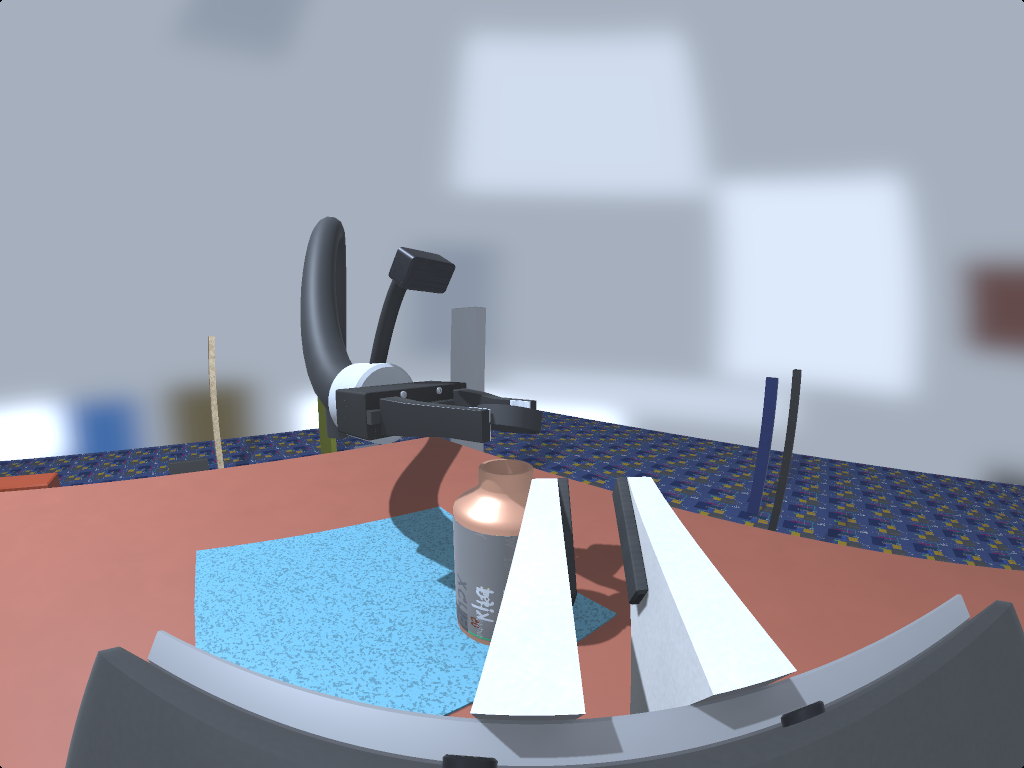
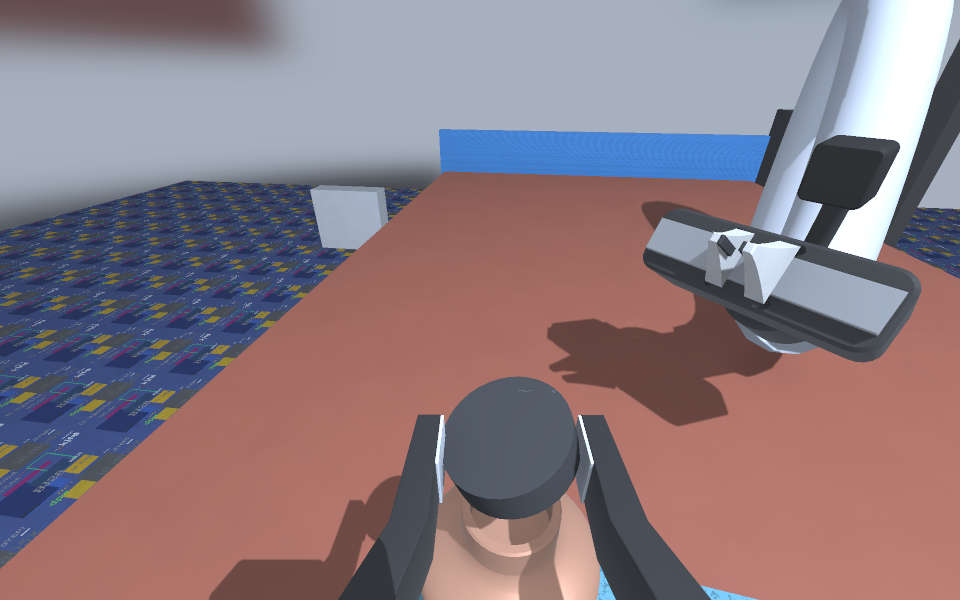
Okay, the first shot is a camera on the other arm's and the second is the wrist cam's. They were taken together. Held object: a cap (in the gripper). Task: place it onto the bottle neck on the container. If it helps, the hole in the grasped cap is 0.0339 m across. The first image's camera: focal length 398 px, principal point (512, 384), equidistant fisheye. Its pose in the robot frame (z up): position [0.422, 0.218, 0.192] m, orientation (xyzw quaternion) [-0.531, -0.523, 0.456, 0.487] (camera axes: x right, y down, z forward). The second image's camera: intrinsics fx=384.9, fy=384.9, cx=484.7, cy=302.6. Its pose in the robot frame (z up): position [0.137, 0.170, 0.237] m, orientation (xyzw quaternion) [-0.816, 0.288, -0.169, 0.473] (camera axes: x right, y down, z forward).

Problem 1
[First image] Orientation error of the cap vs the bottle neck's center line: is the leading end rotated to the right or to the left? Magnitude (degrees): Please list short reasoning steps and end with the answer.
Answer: Leading end at (507, 429)
10 mm back along its center line: (509, 412)
If it were straight, that would be at (508, 412)
The difference has a component of 1.6 px to the right
At about 1.69 px/mm, that's 1.6 / 1.69 = 0.9 mm
Its tail end leans asin(0.9 / 10) = 5° that way, so its leading end points to the left
So: Left, 5°

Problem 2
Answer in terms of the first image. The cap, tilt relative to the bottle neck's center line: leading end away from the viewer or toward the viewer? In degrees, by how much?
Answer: Toward, 18°
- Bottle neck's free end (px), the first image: (506, 466)
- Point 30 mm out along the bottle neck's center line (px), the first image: (507, 418)
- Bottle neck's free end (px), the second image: (511, 502)
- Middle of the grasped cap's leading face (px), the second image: (515, 451)
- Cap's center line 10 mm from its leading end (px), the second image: (506, 432)
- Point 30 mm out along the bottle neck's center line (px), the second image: (515, 439)
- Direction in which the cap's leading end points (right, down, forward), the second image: [0.30, 0.77, 0.57]
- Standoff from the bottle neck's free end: 23.4 mm
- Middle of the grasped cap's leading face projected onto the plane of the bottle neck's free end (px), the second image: (512, 499)
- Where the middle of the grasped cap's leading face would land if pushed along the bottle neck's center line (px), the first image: (506, 466)
